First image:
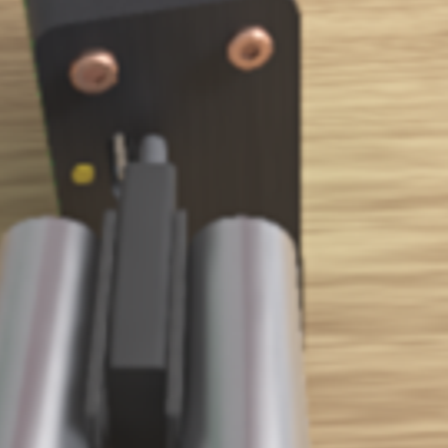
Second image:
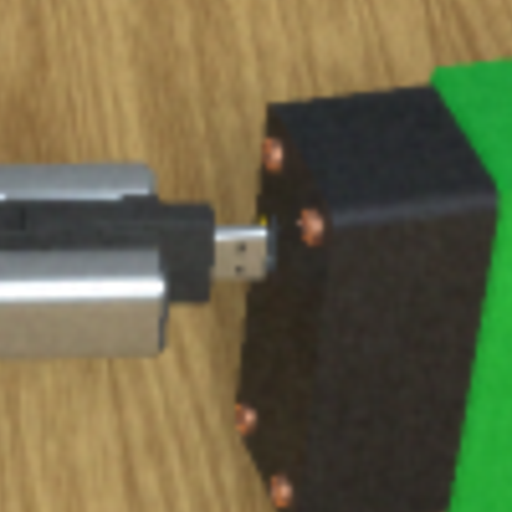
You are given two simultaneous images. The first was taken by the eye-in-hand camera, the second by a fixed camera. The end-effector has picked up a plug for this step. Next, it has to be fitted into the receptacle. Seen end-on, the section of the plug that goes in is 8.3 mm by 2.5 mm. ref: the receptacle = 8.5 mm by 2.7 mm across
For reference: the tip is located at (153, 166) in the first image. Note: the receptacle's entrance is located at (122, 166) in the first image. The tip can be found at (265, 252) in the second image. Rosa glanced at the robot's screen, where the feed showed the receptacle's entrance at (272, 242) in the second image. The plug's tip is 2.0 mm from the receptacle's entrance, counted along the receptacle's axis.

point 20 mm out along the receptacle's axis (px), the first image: (152, 305)
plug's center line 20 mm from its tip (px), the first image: (144, 315)
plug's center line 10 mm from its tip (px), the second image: (187, 253)
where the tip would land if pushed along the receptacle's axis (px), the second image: (280, 250)
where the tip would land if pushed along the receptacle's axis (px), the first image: (150, 153)

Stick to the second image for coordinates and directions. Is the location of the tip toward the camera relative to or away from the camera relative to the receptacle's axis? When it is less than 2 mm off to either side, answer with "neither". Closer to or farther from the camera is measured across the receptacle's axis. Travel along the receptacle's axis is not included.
toward

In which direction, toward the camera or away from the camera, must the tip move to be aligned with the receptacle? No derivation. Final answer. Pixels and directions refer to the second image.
away

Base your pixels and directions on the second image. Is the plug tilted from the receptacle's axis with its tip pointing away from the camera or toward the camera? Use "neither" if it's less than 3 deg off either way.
toward

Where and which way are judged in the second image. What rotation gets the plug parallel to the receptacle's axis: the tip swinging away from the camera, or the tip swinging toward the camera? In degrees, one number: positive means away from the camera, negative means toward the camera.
9

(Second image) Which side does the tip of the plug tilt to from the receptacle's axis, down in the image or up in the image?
down

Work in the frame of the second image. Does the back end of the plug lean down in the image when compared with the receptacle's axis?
no
